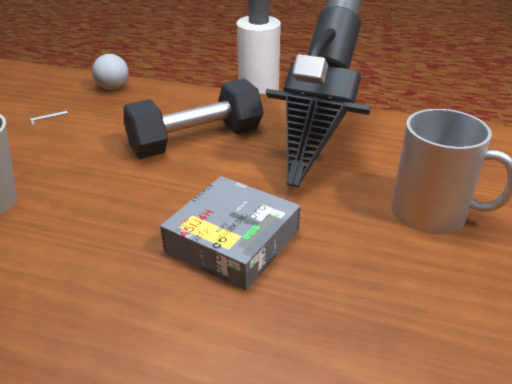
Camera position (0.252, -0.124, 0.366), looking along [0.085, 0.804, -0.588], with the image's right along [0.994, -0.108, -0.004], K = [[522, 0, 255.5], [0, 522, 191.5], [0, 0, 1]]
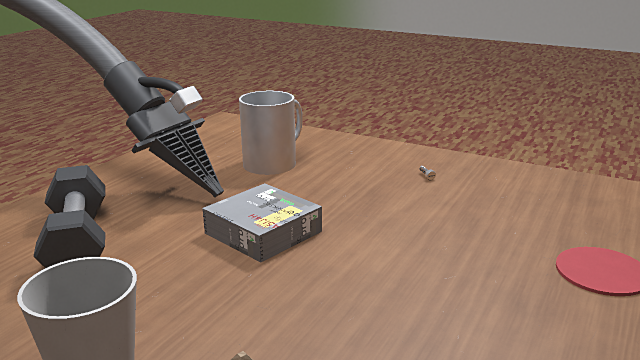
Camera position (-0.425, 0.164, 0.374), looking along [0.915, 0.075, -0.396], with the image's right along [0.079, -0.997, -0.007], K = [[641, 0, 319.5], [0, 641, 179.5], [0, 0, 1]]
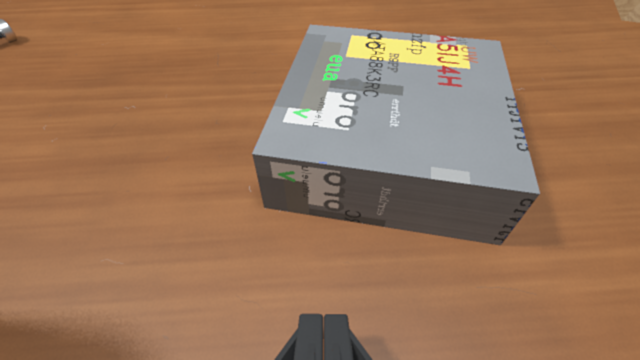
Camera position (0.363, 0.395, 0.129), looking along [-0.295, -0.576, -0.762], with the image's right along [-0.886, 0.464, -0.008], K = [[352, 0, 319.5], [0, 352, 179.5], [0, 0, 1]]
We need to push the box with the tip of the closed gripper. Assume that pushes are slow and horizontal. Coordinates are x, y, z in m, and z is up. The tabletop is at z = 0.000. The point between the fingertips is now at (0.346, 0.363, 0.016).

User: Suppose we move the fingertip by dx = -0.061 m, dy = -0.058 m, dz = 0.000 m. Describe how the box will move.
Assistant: It slides along with almost no turn.

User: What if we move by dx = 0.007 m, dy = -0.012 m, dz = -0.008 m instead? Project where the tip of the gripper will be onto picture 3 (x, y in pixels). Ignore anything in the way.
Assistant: (288, 311)
